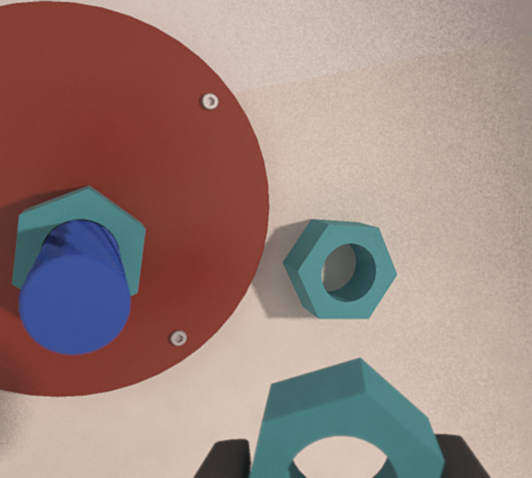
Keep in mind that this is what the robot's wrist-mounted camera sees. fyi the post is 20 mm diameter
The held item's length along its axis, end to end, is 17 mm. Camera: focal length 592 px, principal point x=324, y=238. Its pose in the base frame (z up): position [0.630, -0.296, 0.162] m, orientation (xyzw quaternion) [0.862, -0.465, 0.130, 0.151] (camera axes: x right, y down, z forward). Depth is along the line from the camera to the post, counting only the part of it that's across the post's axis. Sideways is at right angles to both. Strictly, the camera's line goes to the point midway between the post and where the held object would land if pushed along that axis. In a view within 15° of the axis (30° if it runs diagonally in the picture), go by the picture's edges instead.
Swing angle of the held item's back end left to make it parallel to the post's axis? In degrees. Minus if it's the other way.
-20
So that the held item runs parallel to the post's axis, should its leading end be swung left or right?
left
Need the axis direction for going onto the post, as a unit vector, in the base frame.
[0.00, 0.00, -1.00]
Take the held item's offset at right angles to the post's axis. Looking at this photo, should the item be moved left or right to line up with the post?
It should be moved left.
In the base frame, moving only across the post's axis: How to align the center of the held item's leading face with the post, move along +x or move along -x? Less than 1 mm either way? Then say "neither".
-x
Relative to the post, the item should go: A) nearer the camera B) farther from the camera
A
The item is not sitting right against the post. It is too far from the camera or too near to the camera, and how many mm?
Too far from the camera, by 46.4 mm.
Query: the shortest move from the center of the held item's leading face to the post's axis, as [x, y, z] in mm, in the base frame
[-3.0, 55.8, 0.0]
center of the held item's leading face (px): x=339, y=442
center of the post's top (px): x=76, y=306
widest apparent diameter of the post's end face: 106 px
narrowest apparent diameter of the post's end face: 94 px
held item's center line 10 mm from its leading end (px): x=340, y=469
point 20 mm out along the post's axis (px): x=73, y=337
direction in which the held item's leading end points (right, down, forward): [0.01, -0.15, 0.99]
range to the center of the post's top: 12.0 cm
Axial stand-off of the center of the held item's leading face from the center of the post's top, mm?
Unclear from nearly end-on: about 6 to 19 mm. A side view would help.
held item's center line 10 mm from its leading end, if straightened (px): x=360, y=466
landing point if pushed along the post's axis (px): x=315, y=414
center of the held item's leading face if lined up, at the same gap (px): x=74, y=326
